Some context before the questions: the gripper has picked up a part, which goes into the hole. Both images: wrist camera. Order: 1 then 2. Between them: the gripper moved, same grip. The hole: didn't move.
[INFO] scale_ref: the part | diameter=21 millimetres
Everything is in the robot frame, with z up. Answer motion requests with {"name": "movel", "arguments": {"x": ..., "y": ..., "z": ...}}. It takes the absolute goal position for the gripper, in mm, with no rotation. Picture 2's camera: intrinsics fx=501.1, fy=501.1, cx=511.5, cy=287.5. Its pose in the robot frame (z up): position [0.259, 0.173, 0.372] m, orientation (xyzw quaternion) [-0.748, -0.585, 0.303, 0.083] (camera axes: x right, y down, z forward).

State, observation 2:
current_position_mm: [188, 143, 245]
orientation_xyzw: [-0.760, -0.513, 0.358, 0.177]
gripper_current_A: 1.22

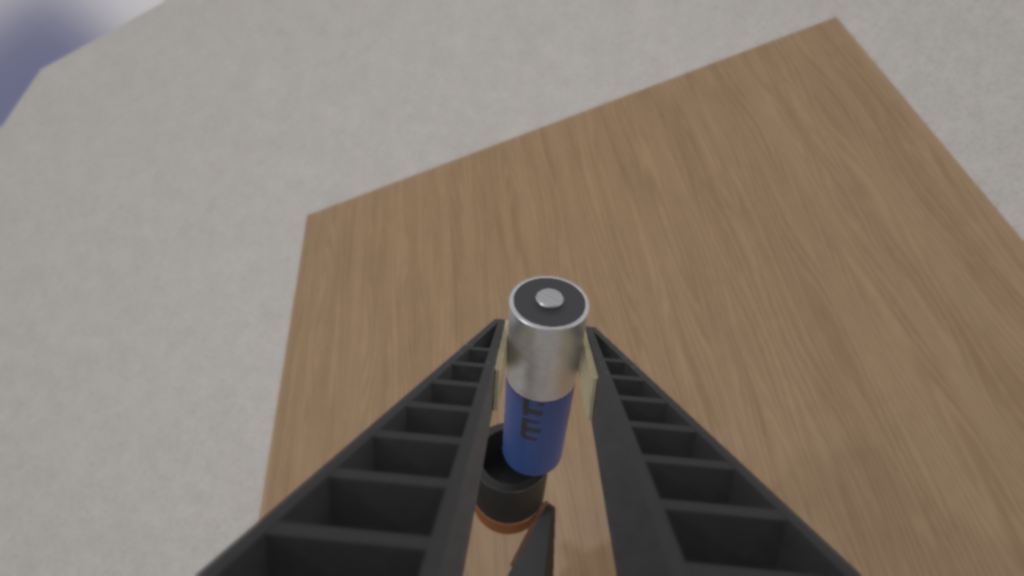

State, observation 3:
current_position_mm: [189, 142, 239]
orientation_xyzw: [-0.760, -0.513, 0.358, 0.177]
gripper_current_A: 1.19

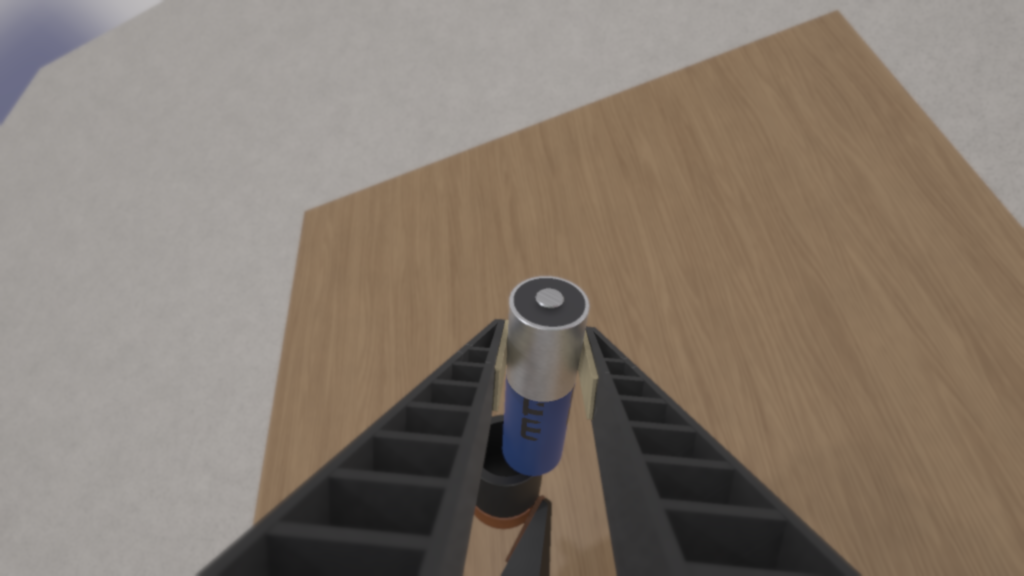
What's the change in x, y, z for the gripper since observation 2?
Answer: [1, -1, -6]
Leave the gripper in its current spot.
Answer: {"name": "movel", "arguments": {"x": 189, "y": 142, "z": 239}}
